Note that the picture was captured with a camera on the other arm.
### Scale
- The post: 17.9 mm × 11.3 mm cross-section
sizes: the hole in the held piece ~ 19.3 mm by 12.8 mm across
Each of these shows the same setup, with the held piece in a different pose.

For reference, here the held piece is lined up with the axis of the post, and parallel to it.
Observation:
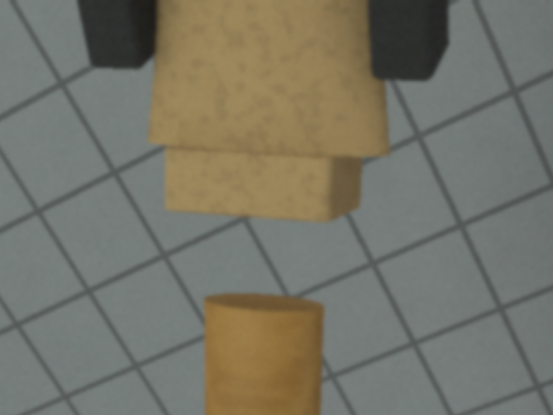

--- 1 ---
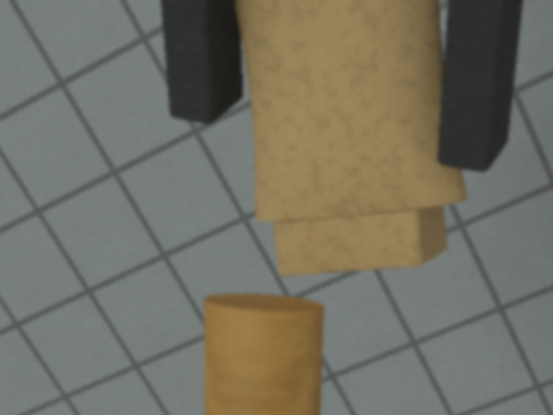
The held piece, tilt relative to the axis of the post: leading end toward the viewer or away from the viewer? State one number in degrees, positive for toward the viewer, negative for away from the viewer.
3
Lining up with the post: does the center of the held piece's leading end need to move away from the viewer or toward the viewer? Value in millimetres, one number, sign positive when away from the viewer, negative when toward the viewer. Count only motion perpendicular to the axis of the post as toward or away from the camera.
-21
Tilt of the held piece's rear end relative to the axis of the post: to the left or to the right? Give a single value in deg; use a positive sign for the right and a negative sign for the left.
-9
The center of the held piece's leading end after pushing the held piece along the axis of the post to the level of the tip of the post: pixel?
[364, 277]
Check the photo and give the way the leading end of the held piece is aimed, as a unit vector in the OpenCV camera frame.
[0.12, 0.95, 0.27]

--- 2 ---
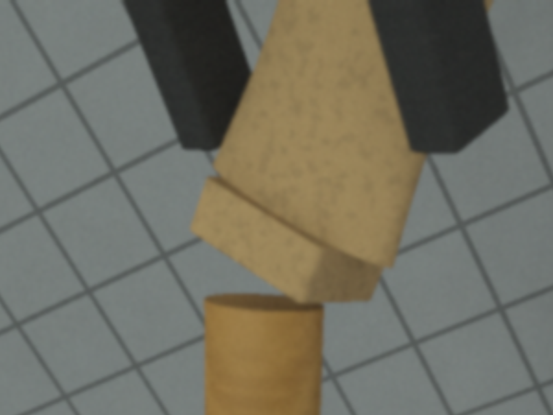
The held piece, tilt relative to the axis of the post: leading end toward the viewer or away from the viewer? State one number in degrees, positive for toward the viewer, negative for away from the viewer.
-7
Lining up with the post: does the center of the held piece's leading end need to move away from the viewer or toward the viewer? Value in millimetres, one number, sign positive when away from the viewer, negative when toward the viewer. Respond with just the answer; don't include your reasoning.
-3
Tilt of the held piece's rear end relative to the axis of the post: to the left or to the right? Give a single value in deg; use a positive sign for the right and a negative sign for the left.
18
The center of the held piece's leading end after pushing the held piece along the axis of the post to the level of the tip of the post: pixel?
[279, 297]
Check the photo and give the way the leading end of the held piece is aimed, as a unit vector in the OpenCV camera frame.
[-0.35, 0.85, 0.40]

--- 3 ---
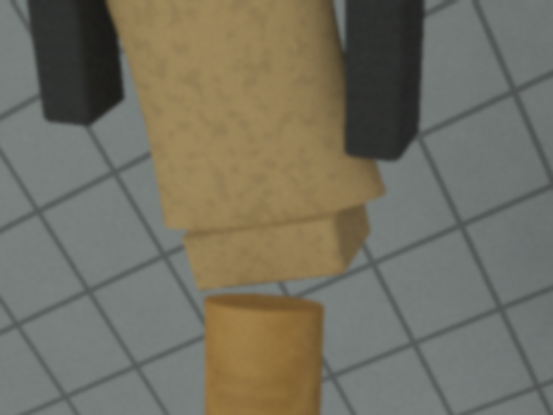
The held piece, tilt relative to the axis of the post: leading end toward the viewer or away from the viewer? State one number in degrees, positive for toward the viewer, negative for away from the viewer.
-9
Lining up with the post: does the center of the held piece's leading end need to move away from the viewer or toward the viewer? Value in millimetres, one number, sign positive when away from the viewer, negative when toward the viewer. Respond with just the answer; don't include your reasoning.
-11
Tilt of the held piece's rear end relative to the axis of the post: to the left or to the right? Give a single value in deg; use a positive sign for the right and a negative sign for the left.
-15
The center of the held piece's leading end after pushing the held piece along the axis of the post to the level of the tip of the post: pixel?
[284, 288]
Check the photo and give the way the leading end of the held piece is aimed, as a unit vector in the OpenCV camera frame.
[0.22, 0.86, 0.47]

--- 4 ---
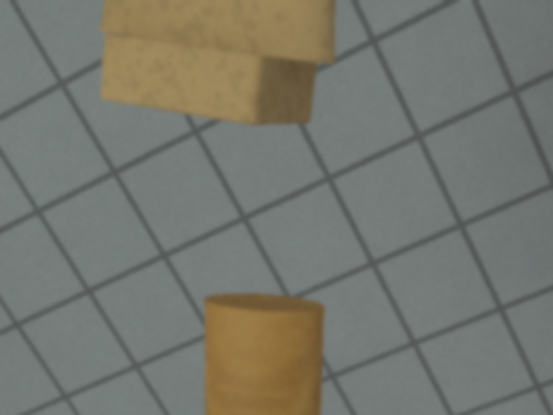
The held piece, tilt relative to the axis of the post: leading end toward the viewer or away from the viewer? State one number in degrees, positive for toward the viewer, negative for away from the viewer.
-1
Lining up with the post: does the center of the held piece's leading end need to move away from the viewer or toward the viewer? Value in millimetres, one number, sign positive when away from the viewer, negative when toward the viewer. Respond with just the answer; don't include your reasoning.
2
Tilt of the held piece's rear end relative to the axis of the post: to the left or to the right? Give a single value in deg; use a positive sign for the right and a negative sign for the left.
5
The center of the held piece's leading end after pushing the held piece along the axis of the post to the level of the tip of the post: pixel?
[207, 304]
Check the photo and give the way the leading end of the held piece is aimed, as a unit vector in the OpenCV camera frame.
[-0.12, 0.94, 0.33]

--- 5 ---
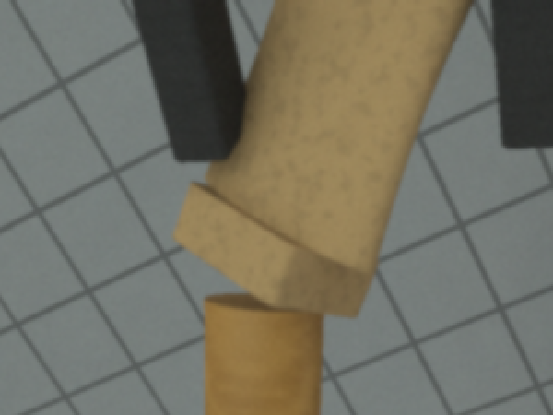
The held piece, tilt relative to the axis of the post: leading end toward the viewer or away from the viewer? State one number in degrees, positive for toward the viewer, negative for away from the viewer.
-2
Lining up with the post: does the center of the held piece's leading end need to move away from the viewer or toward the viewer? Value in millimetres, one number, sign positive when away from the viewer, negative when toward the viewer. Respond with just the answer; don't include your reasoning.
6
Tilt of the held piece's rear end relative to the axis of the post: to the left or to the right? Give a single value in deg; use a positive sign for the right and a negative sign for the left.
19
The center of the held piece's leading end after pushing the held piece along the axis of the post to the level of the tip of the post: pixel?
[263, 311]
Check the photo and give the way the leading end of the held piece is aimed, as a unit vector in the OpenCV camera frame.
[-0.36, 0.88, 0.33]

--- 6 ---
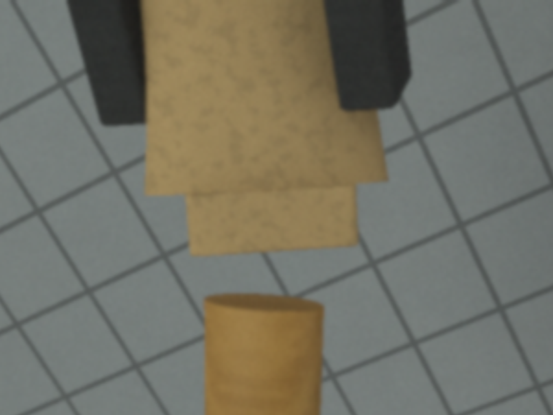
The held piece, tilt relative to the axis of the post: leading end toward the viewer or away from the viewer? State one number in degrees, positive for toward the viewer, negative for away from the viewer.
5
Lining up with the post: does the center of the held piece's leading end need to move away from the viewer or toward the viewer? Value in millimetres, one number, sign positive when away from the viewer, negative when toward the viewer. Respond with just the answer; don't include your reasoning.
-5
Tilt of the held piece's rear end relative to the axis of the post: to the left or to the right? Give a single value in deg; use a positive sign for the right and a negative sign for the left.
-5
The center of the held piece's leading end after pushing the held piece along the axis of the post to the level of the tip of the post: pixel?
[270, 295]
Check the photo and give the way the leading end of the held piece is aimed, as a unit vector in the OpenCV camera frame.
[0.05, 0.97, 0.25]

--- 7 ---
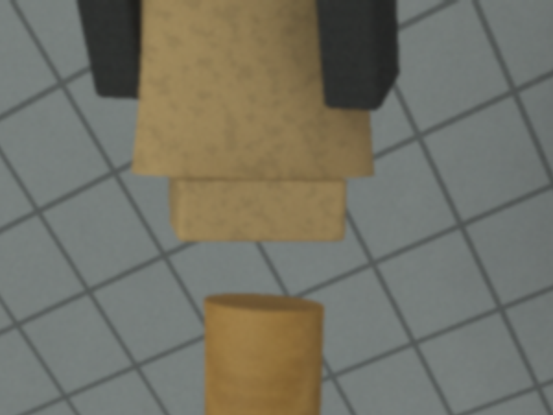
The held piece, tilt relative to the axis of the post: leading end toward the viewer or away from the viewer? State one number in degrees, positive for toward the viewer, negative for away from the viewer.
0
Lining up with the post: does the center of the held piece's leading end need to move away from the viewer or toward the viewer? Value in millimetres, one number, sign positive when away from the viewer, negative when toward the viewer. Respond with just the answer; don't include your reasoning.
-6
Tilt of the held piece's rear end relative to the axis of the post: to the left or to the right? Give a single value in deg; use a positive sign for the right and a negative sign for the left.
0
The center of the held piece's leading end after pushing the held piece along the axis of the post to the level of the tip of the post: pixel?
[254, 293]
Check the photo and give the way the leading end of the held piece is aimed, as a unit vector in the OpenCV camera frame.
[-0.03, 0.95, 0.32]
